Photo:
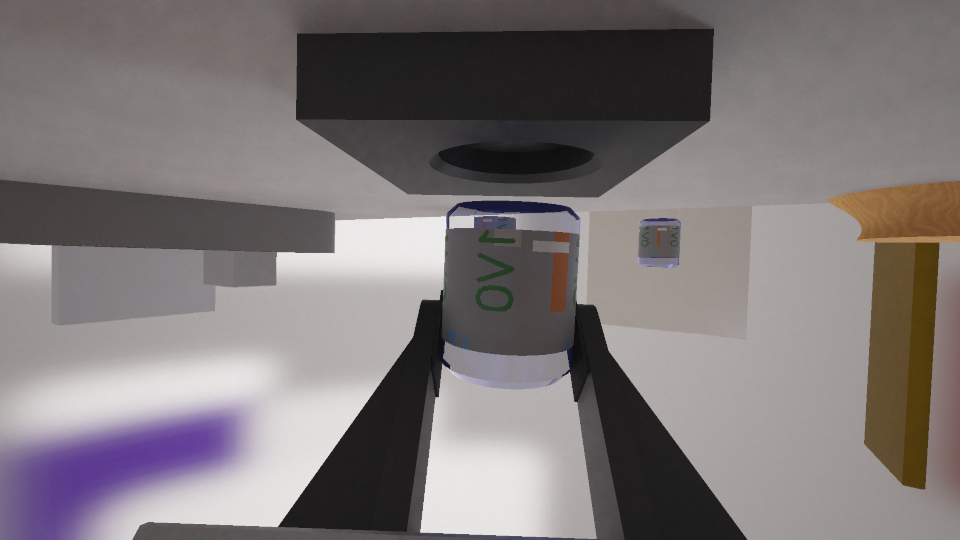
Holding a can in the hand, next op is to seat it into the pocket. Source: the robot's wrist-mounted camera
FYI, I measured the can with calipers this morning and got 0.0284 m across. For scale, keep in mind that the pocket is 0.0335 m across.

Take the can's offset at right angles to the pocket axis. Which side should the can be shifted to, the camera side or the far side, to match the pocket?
The far side, 2.3 mm.

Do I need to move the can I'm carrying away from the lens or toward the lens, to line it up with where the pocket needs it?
I need to move it away from the lens.

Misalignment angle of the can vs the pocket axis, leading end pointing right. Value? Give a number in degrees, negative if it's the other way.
1

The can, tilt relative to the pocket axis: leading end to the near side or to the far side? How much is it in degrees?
near side, 2 degrees
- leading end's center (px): [513, 207]
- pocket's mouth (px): [514, 166]
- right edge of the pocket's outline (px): [591, 167]
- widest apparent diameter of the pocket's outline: 155 px
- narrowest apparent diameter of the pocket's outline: 37 px
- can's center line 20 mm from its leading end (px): [508, 299]
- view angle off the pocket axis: 77 degrees
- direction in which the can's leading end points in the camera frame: [0.04, -1.00, -0.06]
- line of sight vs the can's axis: 84 degrees
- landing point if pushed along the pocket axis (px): [514, 164]
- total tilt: 2 degrees
